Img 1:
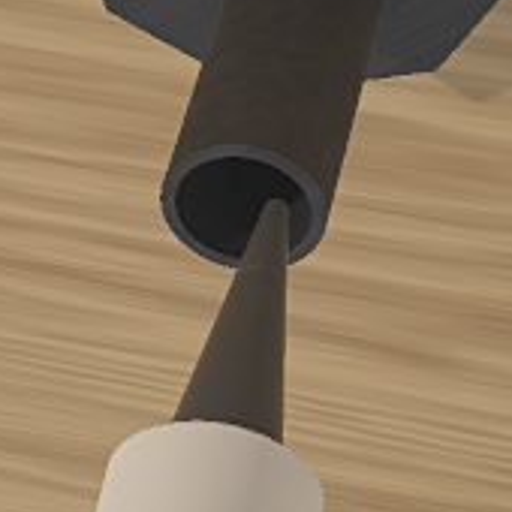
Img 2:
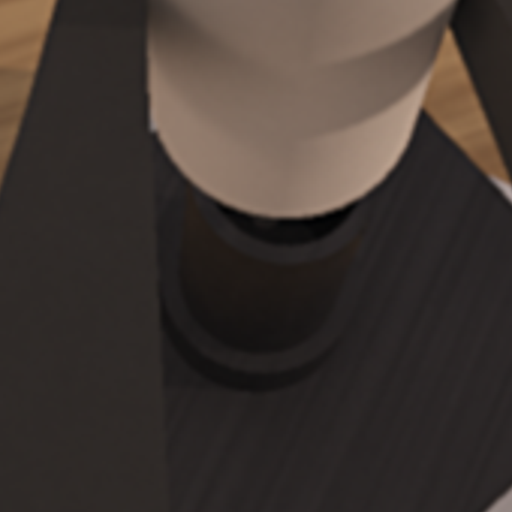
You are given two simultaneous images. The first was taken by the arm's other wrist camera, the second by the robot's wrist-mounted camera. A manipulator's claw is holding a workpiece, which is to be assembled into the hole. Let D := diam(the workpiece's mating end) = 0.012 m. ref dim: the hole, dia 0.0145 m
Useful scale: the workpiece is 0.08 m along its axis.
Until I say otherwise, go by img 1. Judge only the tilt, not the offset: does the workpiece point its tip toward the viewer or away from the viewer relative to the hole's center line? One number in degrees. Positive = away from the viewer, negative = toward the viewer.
1

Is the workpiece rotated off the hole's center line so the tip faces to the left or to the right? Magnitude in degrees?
2° left

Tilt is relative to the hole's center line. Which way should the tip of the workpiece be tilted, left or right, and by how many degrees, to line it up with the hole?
Right, 2 degrees

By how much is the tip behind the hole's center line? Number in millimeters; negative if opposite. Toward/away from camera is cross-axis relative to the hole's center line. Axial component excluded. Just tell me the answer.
-4.5

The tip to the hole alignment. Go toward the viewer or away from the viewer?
Away
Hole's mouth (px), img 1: x=242, y=210
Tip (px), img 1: x=276, y=208
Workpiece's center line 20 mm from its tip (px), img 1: x=242, y=361
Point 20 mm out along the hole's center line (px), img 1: x=199, y=359
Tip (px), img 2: x=265, y=214
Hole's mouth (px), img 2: x=285, y=170
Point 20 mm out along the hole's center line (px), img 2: x=304, y=93
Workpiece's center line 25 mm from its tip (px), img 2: x=277, y=128
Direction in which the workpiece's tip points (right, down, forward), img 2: [0.03, 0.40, 0.91]
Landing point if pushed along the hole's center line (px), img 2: x=263, y=223
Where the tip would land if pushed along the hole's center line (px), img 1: x=282, y=187

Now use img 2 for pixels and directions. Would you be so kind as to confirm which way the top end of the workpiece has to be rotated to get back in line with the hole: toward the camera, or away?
Away

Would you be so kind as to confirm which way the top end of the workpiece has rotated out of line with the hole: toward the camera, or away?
Toward
